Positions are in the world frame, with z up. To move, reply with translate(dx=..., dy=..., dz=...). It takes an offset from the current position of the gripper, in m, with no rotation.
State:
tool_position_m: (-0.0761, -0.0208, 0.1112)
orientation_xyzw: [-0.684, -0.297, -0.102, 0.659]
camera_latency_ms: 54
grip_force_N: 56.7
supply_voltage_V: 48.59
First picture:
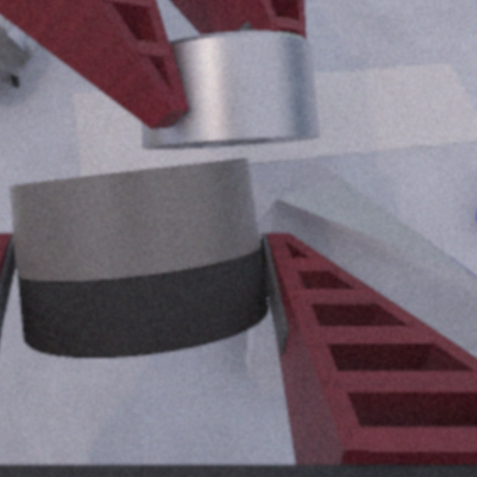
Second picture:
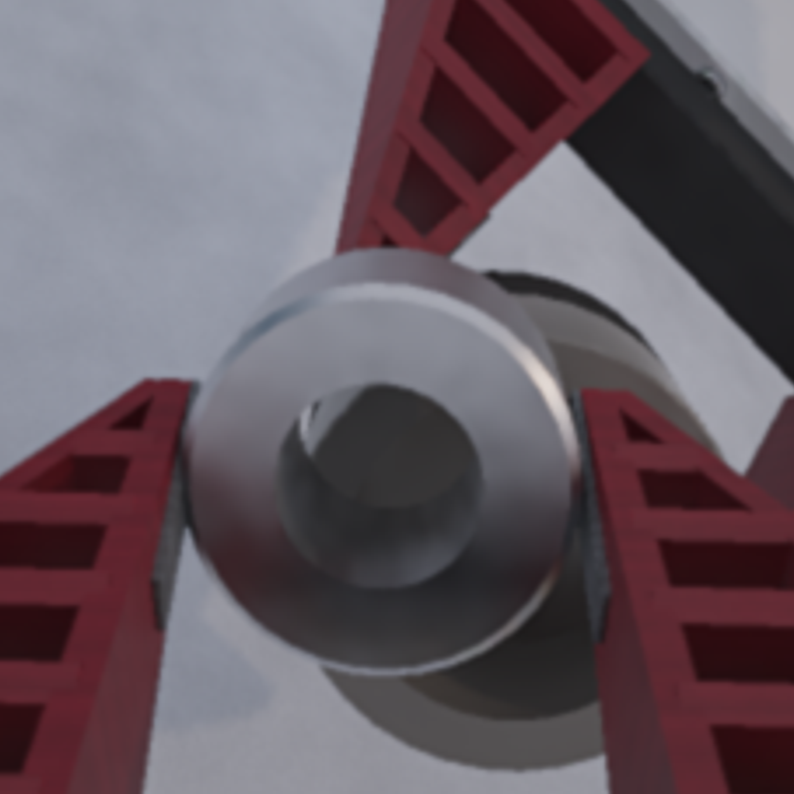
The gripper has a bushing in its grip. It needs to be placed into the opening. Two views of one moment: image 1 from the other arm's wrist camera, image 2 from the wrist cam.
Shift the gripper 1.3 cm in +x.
translate(dx=0.0130, dy=0.0000, dz=0.0000)
